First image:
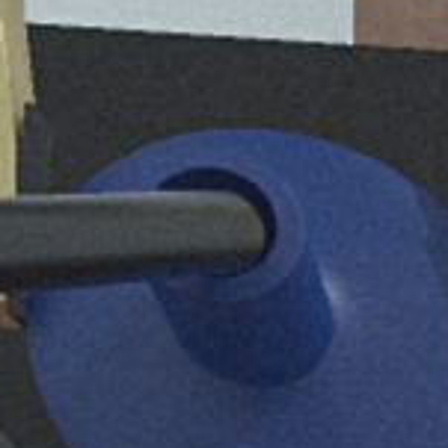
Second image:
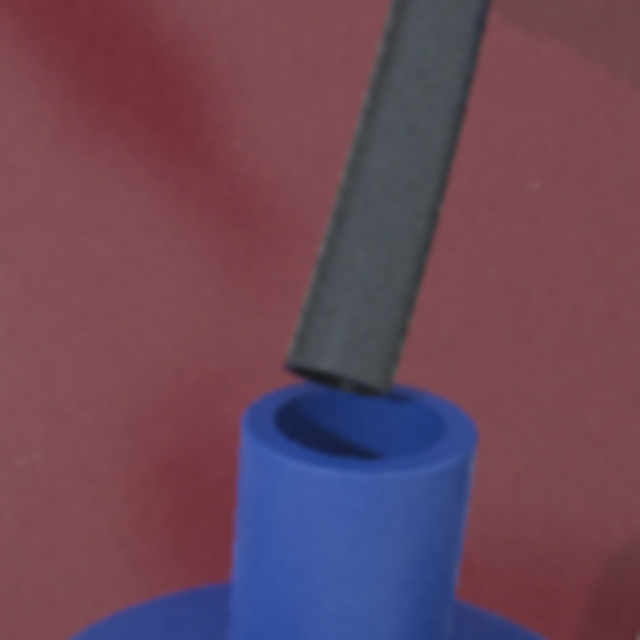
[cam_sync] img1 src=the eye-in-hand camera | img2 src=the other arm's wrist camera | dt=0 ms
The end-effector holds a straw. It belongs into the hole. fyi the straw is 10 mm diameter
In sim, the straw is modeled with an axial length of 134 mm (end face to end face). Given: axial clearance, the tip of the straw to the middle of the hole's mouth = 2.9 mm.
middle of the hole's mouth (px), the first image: (210, 221)
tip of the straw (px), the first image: (223, 231)
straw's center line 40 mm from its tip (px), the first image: (38, 243)
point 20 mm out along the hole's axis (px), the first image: (180, 150)
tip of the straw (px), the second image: (335, 382)
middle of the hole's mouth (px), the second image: (360, 421)
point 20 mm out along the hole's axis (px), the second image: (376, 204)
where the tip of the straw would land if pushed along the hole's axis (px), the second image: (333, 411)
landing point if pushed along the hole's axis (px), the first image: (226, 240)
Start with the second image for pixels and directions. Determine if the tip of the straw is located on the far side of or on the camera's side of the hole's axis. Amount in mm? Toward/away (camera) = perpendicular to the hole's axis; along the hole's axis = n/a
far side, 2 mm
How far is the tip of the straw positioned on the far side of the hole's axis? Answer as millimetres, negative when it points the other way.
+2
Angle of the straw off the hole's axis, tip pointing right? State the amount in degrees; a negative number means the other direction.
-12
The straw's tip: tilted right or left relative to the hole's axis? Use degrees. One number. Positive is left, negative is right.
+12
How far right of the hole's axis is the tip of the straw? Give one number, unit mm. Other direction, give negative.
-2
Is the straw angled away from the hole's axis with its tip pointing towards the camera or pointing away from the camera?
towards
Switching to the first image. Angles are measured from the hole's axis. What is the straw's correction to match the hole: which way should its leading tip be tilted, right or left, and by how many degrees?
Left, 27 degrees
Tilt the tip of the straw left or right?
Left
